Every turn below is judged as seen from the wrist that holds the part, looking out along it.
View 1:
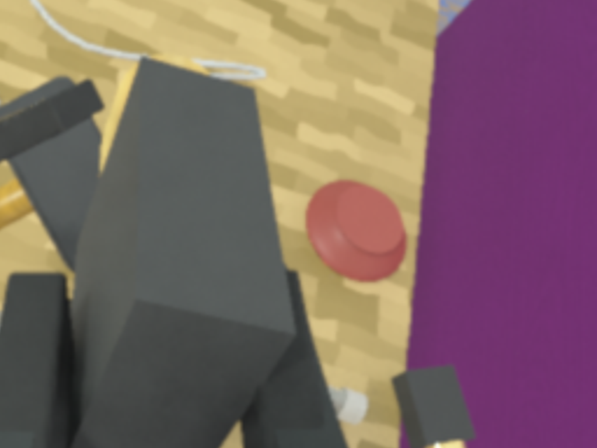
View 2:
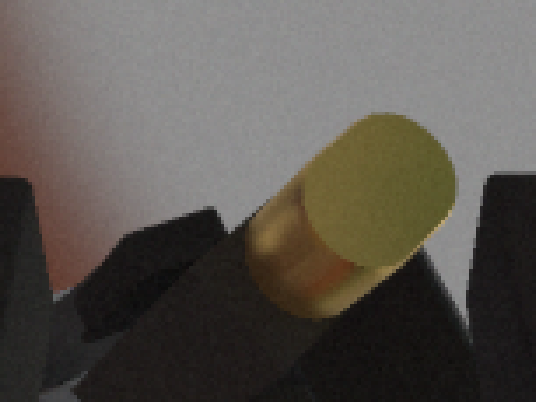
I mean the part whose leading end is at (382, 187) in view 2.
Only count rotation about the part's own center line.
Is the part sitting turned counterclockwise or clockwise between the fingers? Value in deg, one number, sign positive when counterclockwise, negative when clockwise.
-18
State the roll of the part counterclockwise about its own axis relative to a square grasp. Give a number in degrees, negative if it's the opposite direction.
-18
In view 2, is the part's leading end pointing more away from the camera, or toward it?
Toward
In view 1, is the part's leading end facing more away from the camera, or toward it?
Away
